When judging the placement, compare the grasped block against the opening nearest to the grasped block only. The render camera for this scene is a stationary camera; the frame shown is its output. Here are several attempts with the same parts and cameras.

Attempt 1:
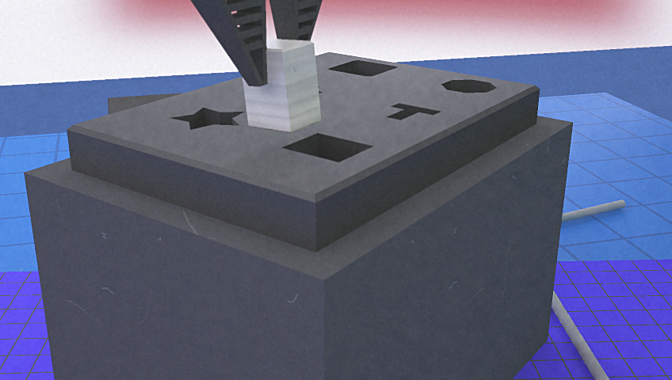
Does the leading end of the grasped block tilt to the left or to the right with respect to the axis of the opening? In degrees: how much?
Right, 5°
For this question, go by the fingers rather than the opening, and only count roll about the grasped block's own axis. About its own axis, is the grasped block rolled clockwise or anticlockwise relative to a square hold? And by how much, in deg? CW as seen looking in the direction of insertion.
Clockwise, 9°
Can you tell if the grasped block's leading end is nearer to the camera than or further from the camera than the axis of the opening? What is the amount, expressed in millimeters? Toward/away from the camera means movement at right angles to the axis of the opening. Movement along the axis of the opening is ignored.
Further, 0.4 mm
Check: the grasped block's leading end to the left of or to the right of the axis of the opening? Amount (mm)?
Left, 12.9 mm
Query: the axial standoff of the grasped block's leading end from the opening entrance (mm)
7.0 mm

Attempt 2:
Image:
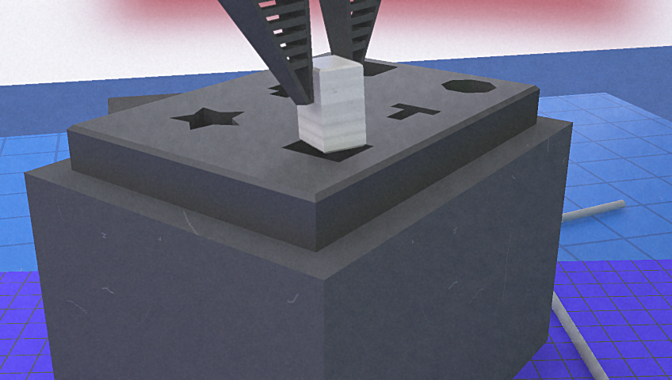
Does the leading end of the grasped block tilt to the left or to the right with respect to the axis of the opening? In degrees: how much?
Right, 3°
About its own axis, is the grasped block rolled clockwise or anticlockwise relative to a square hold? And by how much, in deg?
Clockwise, 27°
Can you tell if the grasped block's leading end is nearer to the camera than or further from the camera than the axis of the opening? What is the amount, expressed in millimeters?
Nearer, 3.8 mm
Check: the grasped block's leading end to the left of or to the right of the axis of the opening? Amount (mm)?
Right, 1.4 mm
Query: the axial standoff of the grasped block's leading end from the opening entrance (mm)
2.5 mm

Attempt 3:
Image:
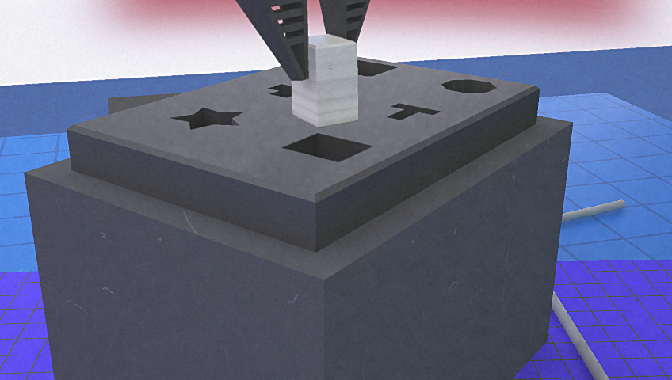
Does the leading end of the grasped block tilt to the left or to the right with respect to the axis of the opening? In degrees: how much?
Right, 2°
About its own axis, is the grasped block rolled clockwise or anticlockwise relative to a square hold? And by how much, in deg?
Clockwise, 25°
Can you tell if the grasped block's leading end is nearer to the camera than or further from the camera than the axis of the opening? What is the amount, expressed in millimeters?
Further, 6.6 mm
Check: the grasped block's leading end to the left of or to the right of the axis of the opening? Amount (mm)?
Left, 0.8 mm
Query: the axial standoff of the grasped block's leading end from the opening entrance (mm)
6.8 mm

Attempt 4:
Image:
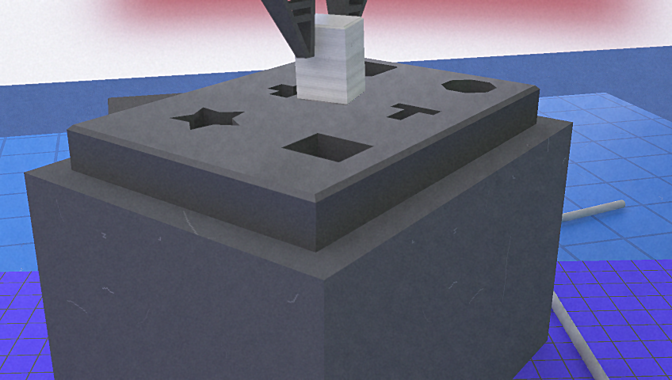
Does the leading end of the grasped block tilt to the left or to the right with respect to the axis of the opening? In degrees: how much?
Right, 2°
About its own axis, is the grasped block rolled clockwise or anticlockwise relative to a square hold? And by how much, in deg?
Anticlockwise, 11°
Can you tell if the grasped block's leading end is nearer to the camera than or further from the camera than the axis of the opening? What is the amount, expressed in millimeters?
Further, 15.1 mm
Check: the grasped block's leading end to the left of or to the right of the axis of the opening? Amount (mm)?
Right, 1.2 mm
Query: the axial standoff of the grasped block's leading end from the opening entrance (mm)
11.7 mm

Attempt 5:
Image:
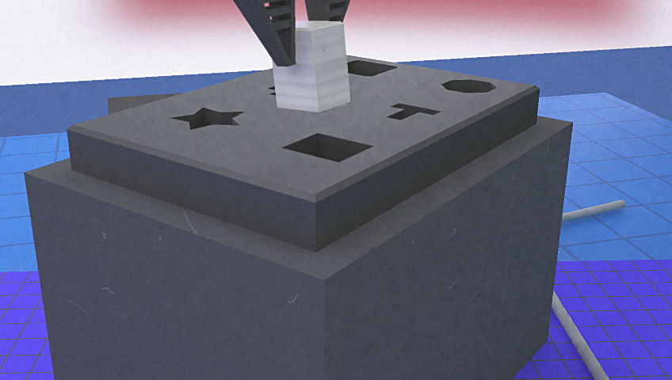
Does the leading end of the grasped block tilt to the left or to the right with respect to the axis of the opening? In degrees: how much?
Right, 5°
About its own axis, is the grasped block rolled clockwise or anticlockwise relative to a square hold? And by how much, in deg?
Clockwise, 7°
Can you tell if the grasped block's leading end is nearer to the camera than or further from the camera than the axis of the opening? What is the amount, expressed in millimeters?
Further, 0.1 mm
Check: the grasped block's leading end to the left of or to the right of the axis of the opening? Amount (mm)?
Left, 4.1 mm
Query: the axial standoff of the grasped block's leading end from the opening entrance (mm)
12.6 mm

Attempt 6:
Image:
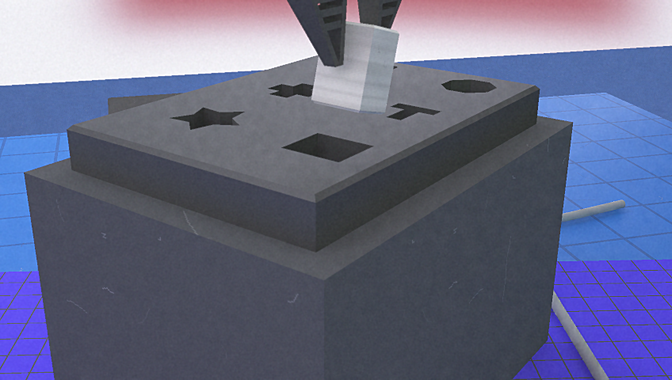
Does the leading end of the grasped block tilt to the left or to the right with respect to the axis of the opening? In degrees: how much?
Left, 10°
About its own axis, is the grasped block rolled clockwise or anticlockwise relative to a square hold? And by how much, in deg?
0°
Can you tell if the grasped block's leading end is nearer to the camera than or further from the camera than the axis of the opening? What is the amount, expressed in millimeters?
Nearer, 4.3 mm
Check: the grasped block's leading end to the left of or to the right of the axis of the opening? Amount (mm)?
Right, 6.0 mm
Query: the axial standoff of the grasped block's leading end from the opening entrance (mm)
13.4 mm

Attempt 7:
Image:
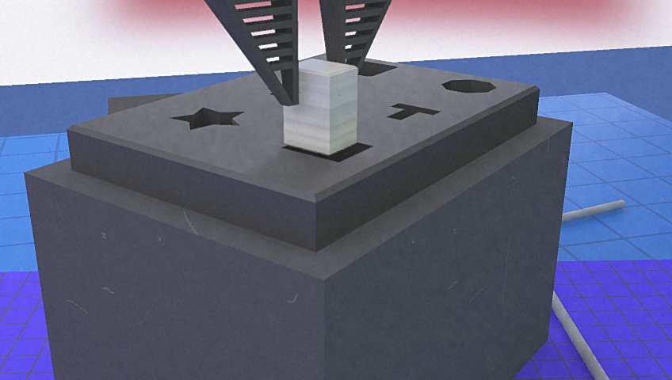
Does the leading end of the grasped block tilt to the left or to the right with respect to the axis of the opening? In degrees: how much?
0°
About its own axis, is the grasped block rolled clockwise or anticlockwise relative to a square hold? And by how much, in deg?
Anticlockwise, 15°
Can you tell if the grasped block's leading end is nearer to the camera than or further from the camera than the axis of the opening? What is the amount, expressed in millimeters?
Further, 0.3 mm
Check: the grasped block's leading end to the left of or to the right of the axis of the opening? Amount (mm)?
Left, 2.2 mm
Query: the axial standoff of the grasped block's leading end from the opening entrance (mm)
0.5 mm

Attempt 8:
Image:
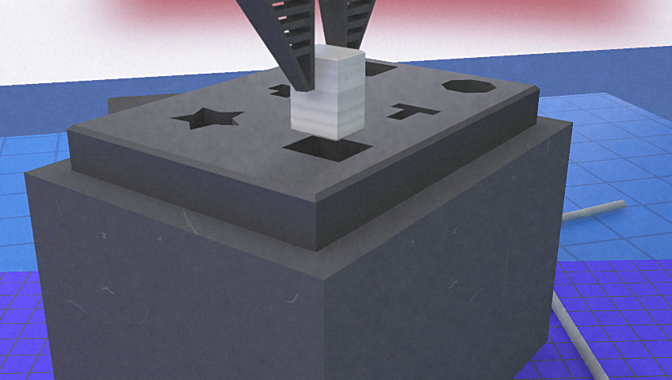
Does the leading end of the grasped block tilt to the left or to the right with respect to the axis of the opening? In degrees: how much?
0°
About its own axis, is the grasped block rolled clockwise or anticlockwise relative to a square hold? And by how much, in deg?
0°
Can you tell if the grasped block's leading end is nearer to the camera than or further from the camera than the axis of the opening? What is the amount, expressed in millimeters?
0.0 mm
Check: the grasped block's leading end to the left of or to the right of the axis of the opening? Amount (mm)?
0.0 mm
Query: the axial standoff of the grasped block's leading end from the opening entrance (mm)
5.1 mm
